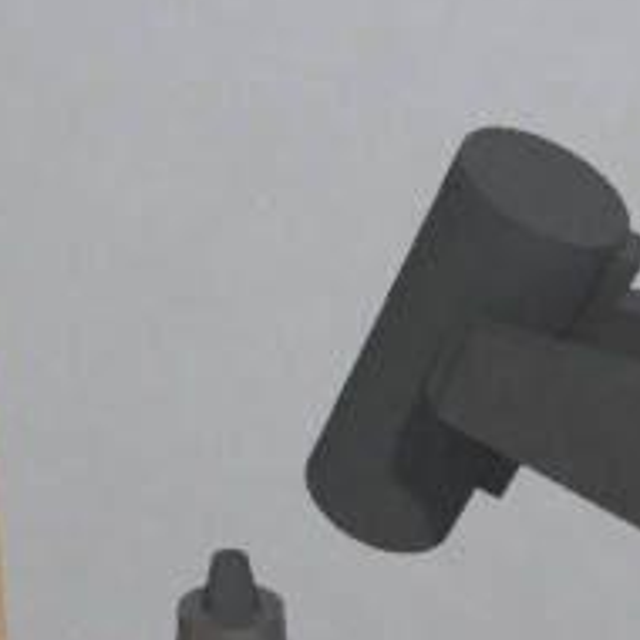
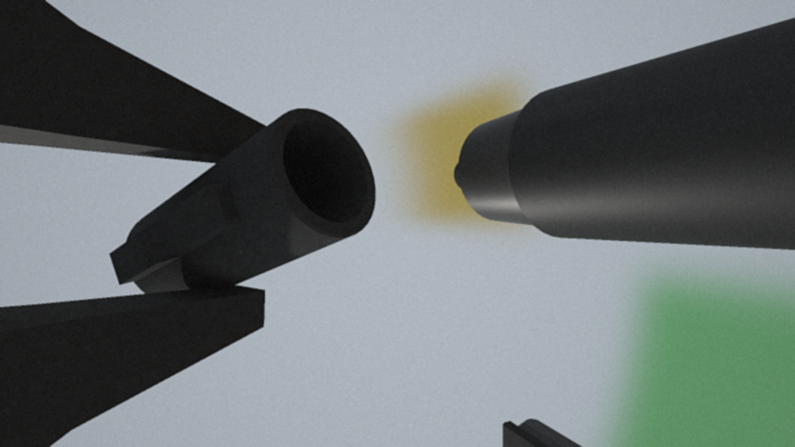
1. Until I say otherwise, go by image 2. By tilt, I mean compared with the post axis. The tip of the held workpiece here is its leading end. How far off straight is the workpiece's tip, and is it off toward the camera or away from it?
23°, away from the camera

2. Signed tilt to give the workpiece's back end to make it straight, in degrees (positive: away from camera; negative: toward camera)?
+23°

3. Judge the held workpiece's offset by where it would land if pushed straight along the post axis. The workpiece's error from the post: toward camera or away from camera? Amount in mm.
Toward camera, 14 mm.

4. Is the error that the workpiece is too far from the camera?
No

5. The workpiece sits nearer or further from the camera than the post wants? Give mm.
Nearer, 14 mm.

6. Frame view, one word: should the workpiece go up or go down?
down

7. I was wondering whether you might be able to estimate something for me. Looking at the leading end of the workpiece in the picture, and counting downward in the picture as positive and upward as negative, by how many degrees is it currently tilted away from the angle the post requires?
-14°

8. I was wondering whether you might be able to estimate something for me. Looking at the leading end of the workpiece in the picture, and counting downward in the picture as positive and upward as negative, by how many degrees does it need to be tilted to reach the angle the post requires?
+14°
